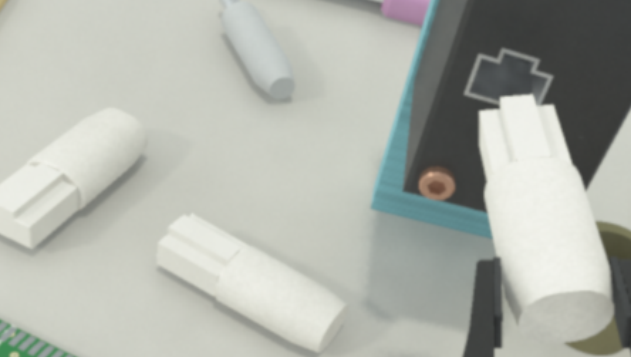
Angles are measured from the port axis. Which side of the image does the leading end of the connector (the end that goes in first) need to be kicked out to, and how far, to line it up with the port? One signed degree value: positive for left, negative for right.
-8°

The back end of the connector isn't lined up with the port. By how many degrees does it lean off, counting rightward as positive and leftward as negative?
+8°

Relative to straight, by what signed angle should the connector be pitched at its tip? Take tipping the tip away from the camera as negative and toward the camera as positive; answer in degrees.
-2°

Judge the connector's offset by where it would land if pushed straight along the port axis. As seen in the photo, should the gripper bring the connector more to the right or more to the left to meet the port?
It should bring it more to the left.

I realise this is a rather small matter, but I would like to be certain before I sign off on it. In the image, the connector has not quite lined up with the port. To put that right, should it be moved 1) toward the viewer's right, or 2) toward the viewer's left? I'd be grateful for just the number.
2

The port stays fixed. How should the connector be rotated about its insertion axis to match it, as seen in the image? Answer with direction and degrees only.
clockwise 19 degrees

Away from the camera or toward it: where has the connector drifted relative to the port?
Toward it

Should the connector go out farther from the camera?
Yes
